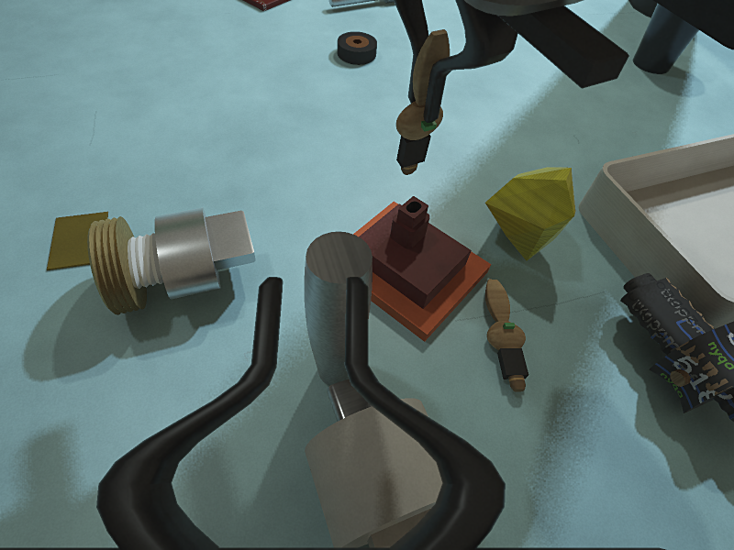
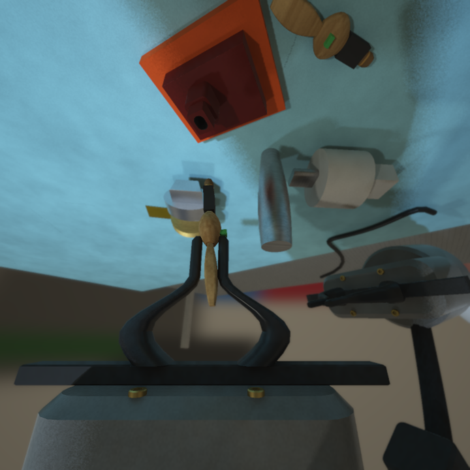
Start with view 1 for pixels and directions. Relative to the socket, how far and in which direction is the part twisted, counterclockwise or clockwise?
It's twisted 24° clockwise.

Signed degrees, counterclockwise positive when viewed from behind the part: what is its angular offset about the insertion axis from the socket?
-24

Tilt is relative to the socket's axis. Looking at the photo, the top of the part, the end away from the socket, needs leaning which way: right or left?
left

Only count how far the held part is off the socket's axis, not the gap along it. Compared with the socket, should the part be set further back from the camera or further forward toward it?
Further back

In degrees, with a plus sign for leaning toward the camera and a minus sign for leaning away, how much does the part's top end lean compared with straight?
+5°

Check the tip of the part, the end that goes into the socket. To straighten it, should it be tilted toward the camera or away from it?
Toward the camera

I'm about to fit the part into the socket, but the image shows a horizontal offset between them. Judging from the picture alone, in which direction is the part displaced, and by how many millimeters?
Left, 6 mm.

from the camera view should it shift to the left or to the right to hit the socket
to the right

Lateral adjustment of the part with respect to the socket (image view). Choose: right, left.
Right
